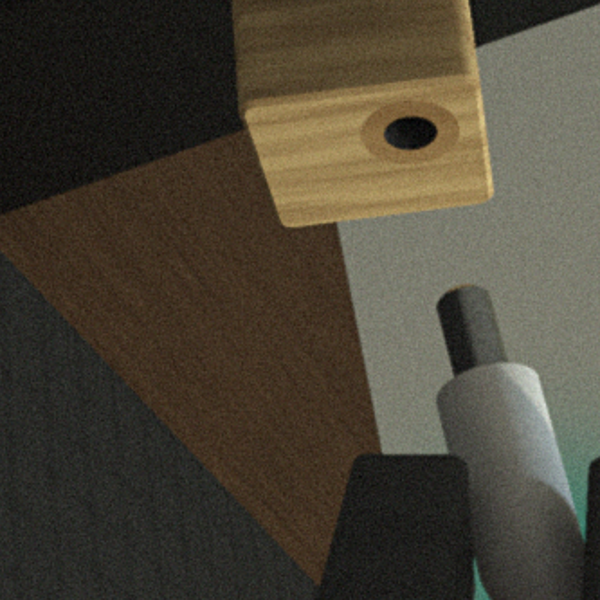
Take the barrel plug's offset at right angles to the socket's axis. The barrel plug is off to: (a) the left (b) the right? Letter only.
b
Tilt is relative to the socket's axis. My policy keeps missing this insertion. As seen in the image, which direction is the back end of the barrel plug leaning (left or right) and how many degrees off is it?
Right, 6.4 degrees
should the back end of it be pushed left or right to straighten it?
left
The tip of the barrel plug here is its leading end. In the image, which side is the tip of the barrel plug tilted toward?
Left
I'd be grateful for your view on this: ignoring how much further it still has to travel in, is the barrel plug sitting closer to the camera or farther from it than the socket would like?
closer
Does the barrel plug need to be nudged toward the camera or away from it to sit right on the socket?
Away from it
